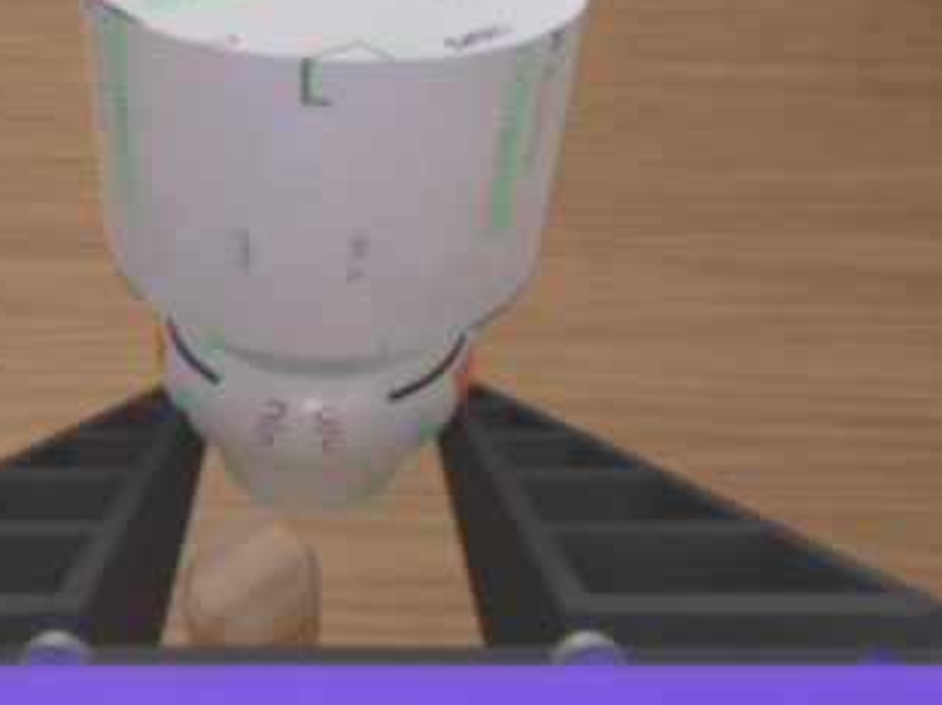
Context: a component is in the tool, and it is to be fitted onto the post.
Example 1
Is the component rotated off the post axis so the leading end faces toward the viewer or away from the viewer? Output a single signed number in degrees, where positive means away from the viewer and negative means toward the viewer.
-3
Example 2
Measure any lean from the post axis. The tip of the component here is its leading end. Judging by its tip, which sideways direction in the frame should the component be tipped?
Right
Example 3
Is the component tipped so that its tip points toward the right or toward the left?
Its tip points toward the left.
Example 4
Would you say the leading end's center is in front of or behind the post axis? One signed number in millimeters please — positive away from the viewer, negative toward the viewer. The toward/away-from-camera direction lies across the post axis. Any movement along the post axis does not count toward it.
8
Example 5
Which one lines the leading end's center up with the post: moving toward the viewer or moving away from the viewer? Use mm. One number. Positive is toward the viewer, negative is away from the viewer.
8
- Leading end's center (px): (311, 443)
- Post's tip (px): (250, 569)
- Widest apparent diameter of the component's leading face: 183 px
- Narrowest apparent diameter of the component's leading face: 136 px
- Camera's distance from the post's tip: 15.6 cm
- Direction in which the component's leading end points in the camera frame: [-0.04, 0.84, 0.54]
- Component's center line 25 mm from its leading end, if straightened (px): (312, 318)
